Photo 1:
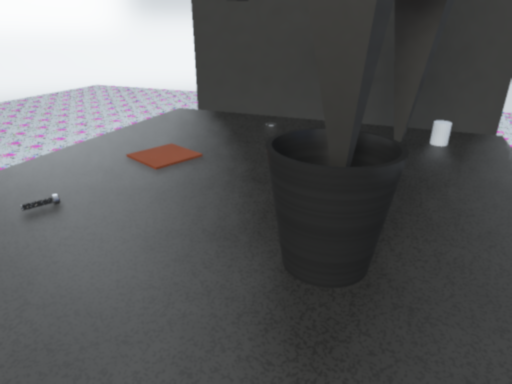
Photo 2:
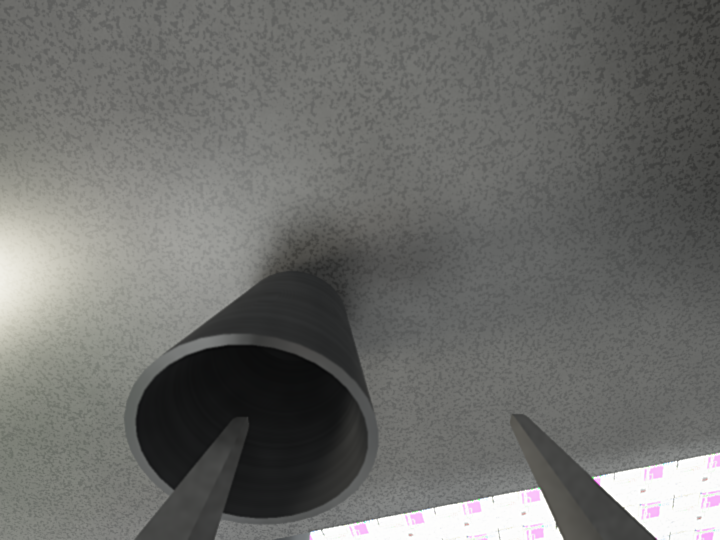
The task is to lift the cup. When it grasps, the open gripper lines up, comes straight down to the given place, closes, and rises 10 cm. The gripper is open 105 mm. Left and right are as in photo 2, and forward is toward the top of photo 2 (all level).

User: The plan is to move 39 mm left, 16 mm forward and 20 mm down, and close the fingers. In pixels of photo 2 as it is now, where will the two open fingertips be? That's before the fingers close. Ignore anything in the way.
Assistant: [166, 357] and [407, 355]

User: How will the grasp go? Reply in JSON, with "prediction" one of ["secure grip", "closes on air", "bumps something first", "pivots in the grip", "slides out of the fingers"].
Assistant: {"prediction": "secure grip"}
